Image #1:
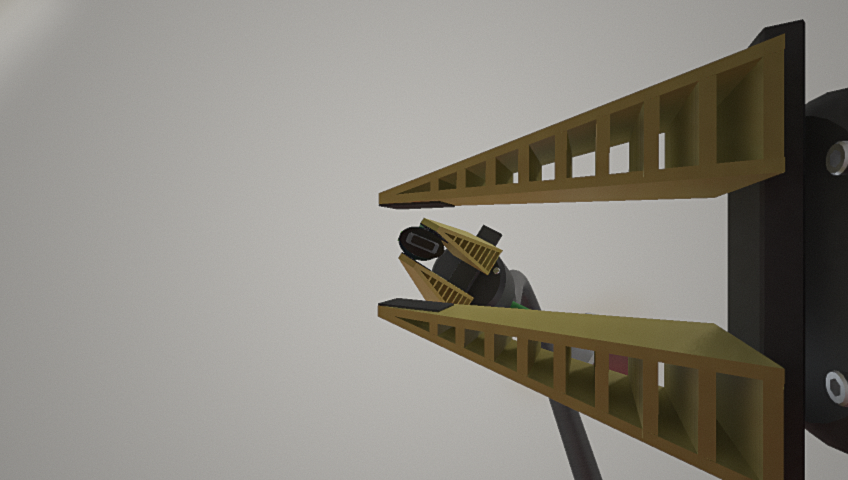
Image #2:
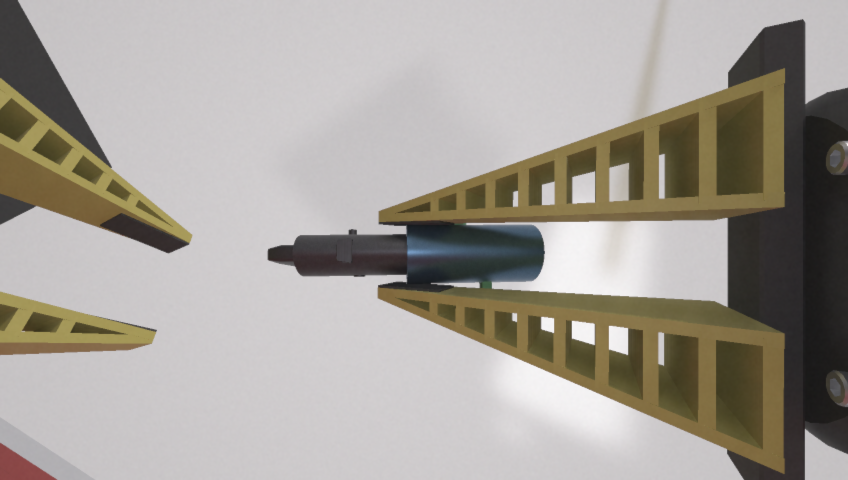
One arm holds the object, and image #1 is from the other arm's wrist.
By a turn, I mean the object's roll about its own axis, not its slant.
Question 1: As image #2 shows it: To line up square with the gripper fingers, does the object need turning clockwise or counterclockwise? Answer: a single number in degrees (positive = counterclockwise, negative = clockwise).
10.0

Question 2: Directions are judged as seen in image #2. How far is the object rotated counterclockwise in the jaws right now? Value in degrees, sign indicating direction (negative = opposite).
-10.0

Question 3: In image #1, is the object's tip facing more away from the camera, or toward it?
toward

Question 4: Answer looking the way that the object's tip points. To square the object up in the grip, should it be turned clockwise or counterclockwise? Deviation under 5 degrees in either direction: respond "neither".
counterclockwise
